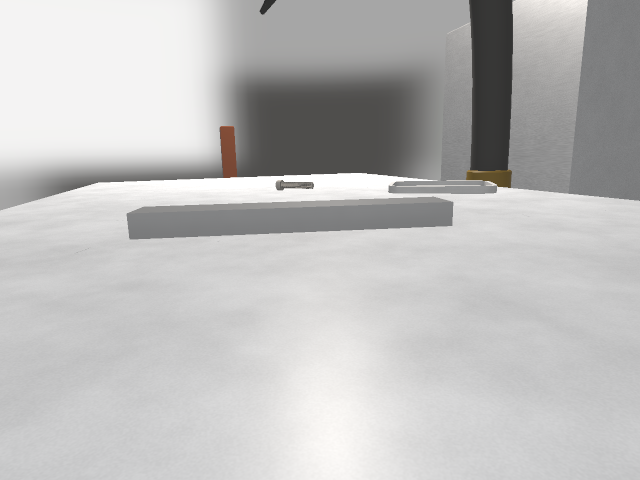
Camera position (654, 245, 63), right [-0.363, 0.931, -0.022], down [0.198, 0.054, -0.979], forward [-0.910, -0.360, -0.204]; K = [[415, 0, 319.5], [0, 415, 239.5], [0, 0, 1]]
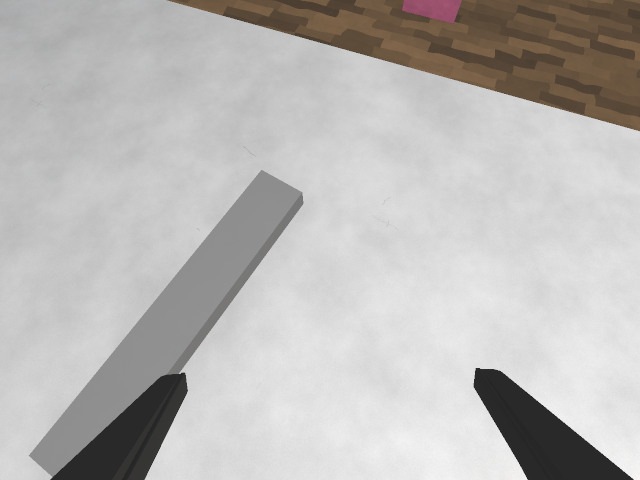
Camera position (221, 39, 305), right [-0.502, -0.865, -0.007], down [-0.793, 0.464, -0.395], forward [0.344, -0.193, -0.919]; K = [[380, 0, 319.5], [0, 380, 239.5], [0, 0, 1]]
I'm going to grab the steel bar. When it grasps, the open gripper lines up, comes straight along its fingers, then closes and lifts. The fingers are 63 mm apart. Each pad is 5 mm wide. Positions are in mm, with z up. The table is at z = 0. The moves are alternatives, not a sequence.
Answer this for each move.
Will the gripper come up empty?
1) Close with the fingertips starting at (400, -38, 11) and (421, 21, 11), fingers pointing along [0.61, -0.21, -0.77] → Yes
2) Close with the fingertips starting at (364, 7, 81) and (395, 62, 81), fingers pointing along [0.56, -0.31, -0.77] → Yes
